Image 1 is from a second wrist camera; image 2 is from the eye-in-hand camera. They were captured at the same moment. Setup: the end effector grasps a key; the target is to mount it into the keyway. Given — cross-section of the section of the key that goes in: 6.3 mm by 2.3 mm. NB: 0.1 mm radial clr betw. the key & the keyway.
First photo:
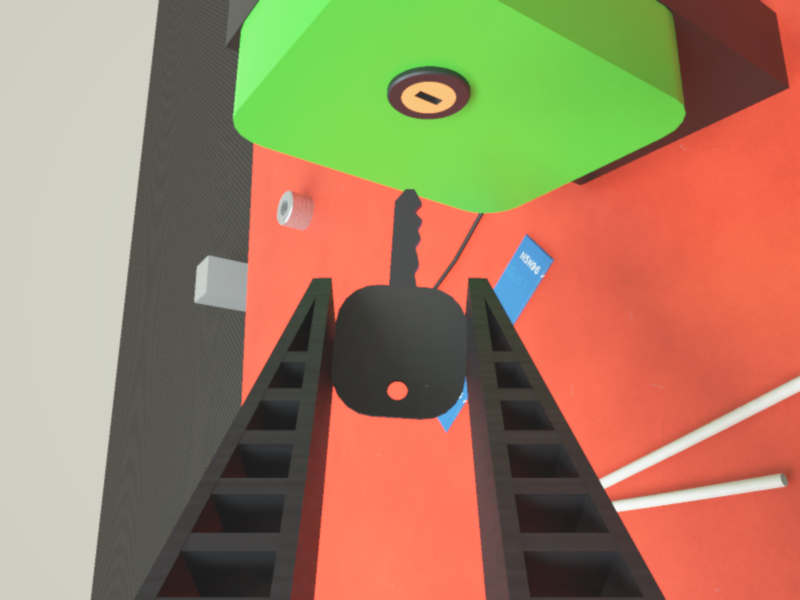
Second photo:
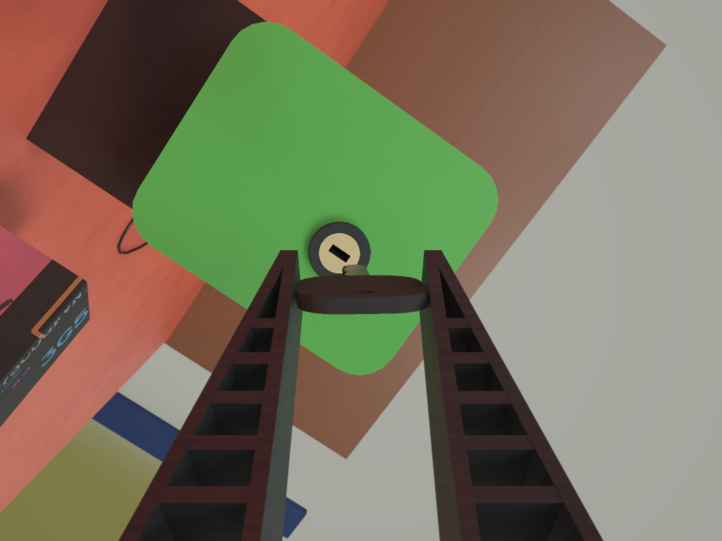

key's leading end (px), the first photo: [410, 191]
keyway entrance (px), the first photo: [428, 97]
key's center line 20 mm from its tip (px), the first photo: [404, 280]
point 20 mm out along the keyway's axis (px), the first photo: [428, 178]
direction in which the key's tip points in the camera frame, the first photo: [0.06, -0.96, 0.26]
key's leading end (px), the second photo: [352, 268]
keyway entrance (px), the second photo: [339, 253]
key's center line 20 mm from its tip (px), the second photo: [356, 281]
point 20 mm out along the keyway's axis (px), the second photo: [337, 264]
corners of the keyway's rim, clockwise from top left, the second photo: [332, 243], [350, 256], [345, 262], [328, 250]
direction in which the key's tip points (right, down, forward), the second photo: [-0.06, -0.15, 0.99]
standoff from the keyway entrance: 23 mm
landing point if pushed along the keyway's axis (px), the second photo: [352, 255]
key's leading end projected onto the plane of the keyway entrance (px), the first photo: [410, 96]

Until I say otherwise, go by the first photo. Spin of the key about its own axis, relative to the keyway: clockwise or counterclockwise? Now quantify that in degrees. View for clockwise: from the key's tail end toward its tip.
counterclockwise, 35°

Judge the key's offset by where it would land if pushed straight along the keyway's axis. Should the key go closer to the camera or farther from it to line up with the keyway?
Farther

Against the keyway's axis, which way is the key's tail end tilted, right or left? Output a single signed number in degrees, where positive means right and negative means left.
-3

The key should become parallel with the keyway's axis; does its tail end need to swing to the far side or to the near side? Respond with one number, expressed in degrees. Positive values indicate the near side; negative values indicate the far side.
1

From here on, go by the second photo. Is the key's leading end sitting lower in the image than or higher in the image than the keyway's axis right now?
lower

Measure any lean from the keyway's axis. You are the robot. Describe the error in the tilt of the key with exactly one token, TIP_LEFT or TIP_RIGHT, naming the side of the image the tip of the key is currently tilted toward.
TIP_LEFT

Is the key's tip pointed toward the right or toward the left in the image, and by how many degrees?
Toward the left, 3°
